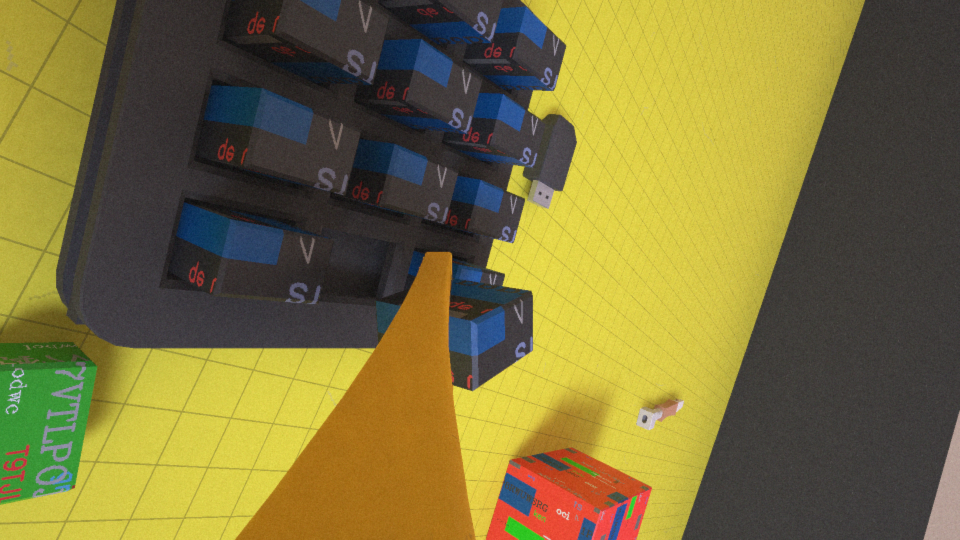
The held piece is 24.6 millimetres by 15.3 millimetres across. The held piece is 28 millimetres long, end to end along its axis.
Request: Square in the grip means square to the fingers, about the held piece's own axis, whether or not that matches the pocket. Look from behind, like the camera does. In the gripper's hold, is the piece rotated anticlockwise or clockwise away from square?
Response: It's rotated clockwise by 5.6 degrees.

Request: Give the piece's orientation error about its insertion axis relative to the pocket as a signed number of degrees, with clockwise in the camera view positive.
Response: -18.4°

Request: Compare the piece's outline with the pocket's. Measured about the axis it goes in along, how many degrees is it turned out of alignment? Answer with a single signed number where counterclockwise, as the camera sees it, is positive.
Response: +18.4 degrees

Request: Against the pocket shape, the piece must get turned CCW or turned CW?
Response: CW

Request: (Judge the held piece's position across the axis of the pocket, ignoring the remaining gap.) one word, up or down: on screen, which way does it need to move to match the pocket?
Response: up

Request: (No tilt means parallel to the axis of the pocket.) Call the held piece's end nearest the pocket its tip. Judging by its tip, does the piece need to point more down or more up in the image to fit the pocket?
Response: up

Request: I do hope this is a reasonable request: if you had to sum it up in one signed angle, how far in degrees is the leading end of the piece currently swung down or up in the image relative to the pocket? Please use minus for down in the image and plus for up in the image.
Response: -7.5°

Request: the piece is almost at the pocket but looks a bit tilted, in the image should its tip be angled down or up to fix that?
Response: its tip should be angled up.

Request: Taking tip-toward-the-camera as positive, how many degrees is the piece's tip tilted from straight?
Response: 2.1 degrees

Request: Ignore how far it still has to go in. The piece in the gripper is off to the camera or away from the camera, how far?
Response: To the camera, 1 mm.
